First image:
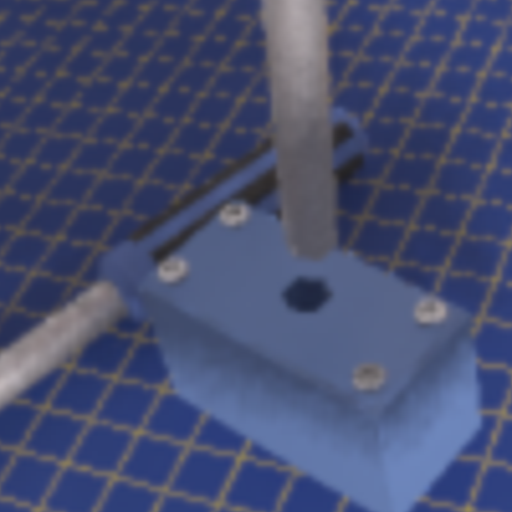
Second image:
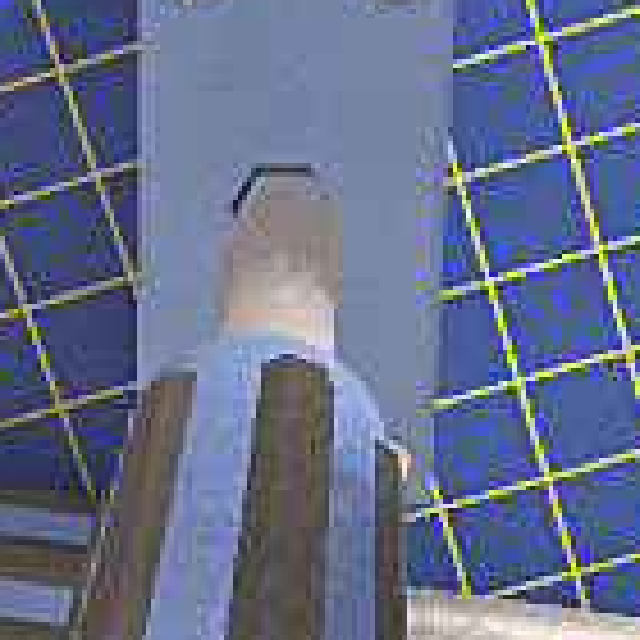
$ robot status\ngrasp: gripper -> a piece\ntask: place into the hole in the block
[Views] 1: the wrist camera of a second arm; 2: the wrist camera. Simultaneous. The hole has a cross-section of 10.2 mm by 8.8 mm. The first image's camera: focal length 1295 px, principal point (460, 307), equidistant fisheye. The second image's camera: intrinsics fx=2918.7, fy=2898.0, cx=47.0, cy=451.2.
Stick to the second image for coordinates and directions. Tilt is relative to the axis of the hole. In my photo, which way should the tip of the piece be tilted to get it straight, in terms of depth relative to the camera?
Toward the camera
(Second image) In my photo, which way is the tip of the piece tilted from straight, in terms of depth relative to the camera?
Away from the camera
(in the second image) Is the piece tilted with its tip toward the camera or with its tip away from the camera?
It's tilted 4° with its tip away from the camera.
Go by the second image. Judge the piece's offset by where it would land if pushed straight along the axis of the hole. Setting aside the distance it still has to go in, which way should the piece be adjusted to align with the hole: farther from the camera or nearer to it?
Farther
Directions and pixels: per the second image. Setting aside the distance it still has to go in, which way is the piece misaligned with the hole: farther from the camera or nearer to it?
Nearer
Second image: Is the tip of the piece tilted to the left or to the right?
The tip is tilted to the right.
